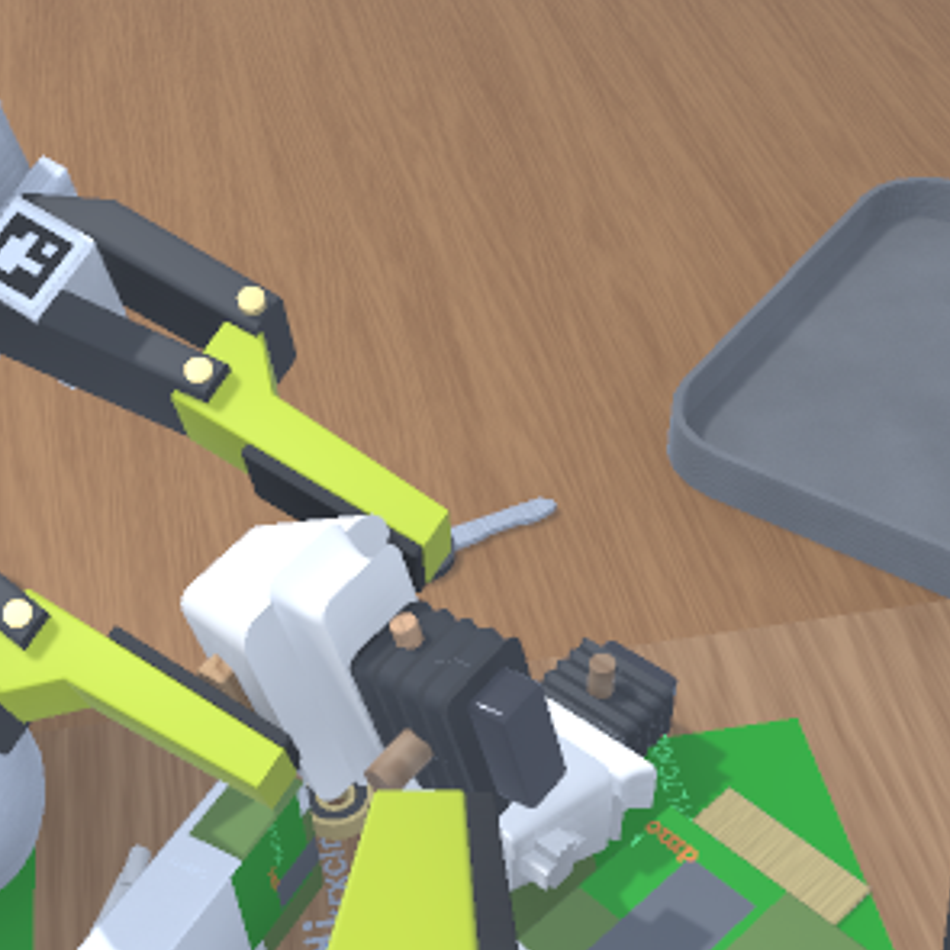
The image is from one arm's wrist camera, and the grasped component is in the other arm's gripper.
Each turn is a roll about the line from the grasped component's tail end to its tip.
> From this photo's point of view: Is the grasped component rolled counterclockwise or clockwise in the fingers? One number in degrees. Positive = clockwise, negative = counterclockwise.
14
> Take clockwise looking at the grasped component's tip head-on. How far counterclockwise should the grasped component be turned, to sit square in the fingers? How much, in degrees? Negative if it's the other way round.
14
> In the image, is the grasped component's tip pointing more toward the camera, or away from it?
Toward
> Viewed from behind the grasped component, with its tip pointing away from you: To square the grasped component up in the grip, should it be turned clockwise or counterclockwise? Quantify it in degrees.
Clockwise, 14 degrees
